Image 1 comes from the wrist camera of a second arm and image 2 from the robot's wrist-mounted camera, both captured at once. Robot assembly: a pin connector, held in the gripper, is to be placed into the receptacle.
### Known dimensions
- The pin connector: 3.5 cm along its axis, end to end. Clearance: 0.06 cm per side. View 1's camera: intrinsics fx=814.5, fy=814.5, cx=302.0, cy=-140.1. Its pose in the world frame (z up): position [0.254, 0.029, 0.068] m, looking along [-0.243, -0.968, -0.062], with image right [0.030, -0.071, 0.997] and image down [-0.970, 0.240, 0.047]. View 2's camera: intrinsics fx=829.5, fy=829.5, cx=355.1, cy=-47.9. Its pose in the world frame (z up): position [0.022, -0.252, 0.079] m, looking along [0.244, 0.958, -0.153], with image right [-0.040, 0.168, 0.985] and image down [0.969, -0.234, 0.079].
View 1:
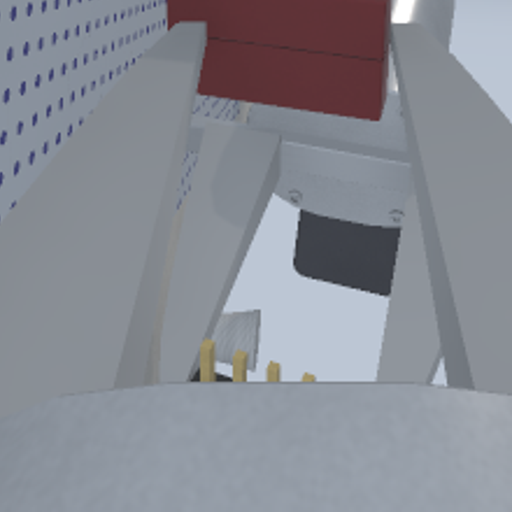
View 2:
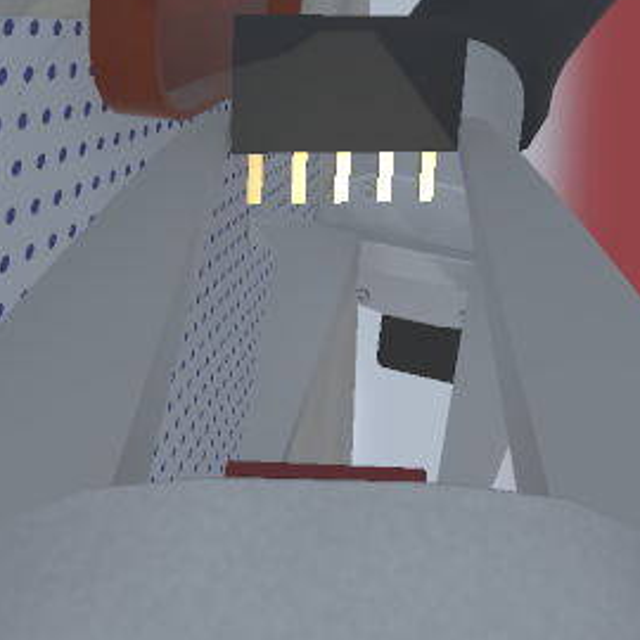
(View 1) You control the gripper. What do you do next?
Roll the pin connector 8° clockwise, as seen from its back end. Then push it straight in.
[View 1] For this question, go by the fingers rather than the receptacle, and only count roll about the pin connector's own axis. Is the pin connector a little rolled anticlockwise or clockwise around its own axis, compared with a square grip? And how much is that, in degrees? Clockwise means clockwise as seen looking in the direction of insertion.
Anticlockwise, 8°
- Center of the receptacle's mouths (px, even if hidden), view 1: [277, 93]
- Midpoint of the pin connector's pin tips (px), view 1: [273, 366]
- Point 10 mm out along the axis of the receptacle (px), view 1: [276, 138]
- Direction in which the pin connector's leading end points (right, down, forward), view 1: [0.02, -0.98, -0.22]
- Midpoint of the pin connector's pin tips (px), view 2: [340, 198]
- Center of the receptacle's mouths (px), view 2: [325, 483]
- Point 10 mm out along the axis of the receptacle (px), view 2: [327, 443]
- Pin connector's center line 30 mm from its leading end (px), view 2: [348, 46]
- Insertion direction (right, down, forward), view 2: [-0.05, 0.97, 0.24]
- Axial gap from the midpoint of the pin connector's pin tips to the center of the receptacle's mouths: 65.5 mm
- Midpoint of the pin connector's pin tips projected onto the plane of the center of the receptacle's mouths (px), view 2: [326, 483]
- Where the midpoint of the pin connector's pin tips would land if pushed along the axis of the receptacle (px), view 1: [277, 93]
